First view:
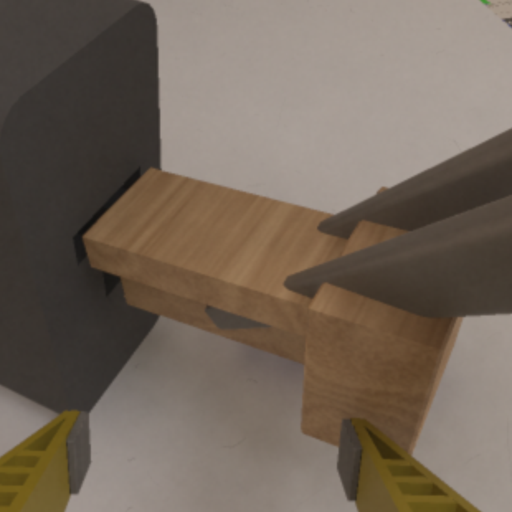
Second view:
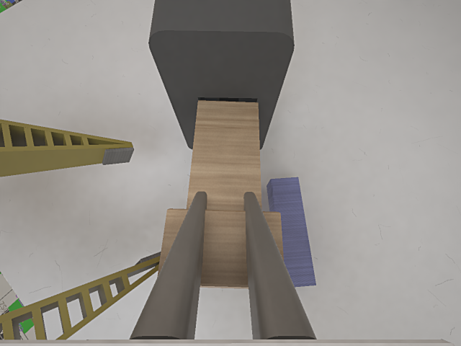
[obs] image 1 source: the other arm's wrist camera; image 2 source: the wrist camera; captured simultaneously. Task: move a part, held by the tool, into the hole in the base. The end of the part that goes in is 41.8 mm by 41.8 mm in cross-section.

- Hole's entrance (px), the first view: (113, 244)
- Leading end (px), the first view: (126, 247)
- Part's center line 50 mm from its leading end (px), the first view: (249, 285)
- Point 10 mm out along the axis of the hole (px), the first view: (136, 254)
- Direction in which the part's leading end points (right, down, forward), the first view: [-0.89, -0.32, 0.33]
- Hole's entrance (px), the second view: (227, 114)
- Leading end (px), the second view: (227, 119)
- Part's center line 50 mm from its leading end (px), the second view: (225, 177)
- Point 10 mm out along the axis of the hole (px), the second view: (227, 125)
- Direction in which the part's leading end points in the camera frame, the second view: [0.02, -0.90, 0.44]
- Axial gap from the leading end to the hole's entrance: 0.56 cm
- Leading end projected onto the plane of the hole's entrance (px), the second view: (227, 113)
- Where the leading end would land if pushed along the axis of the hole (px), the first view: (113, 242)
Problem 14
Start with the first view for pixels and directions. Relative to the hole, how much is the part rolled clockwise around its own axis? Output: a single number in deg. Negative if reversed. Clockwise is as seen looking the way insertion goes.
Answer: 1
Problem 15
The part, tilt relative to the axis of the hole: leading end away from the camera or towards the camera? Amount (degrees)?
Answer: Away, 7 degrees
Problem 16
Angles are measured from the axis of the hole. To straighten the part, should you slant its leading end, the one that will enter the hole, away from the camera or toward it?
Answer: toward
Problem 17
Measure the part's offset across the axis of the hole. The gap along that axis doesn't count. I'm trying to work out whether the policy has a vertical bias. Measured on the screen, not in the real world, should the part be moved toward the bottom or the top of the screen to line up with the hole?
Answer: Bottom
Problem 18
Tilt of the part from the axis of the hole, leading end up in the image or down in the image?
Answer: Down
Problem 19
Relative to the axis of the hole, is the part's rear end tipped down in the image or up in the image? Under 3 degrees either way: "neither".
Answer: Up
